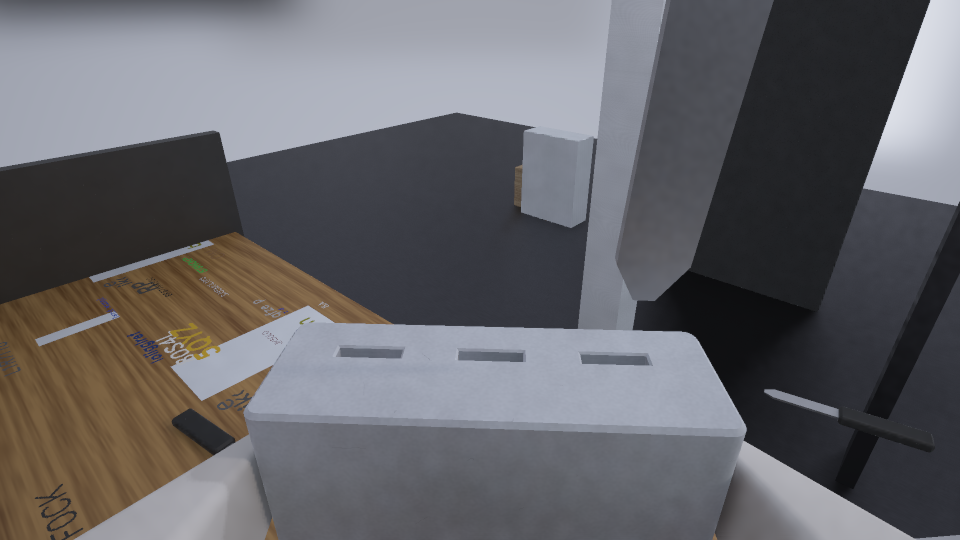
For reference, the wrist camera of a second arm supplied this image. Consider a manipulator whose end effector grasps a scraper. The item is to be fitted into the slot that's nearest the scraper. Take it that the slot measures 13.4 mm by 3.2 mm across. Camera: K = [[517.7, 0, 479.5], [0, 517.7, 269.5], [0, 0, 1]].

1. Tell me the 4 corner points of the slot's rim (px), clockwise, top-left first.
(580, 352), (646, 354), (650, 364), (582, 362)
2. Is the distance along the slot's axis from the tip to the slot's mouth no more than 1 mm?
no
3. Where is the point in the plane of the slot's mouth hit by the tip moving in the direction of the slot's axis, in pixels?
(630, 375)
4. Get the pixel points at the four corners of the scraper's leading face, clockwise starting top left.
(631, 296), (653, 297), (654, 301), (632, 300)
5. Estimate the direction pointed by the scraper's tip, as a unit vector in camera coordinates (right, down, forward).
[-0.01, 0.80, 0.60]
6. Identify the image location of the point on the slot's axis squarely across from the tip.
(625, 284)
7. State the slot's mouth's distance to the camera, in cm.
11.0 cm
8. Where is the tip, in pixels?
(643, 298)
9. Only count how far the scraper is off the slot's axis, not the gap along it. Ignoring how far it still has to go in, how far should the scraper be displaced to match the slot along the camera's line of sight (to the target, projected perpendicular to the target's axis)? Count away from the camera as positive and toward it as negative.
+4.6 mm
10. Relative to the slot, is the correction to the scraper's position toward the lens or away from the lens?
Away from the lens
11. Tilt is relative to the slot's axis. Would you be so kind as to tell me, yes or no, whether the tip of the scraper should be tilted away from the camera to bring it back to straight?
No
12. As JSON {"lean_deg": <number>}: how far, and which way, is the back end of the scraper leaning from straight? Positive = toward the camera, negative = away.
{"lean_deg": 9}
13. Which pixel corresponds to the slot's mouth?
(614, 358)
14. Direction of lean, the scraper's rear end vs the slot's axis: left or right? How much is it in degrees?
4° right
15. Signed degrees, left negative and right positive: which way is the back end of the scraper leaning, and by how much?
+4°
